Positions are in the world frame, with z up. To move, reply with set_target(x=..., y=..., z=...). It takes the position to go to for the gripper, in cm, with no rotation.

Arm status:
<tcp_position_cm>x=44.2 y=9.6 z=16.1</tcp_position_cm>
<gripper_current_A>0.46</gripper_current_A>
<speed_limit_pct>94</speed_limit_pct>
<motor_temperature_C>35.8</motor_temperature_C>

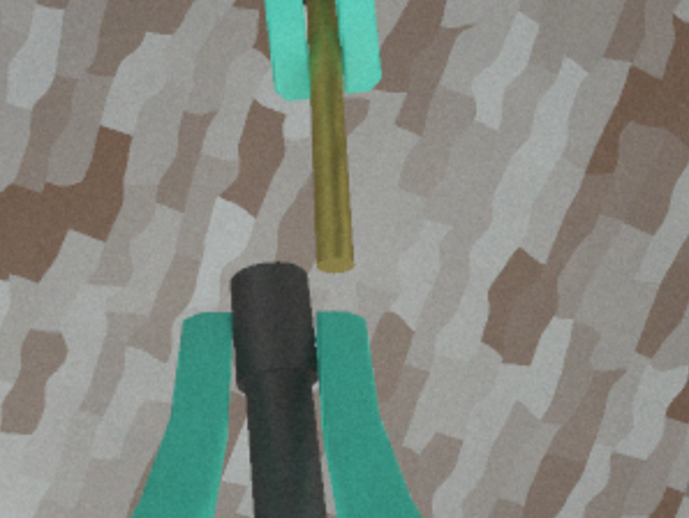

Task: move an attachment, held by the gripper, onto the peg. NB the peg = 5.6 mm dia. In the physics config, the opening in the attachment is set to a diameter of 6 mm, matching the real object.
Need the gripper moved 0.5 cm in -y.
set_target(x=44.2, y=9.1, z=16.1)
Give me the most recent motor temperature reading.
35.8 C
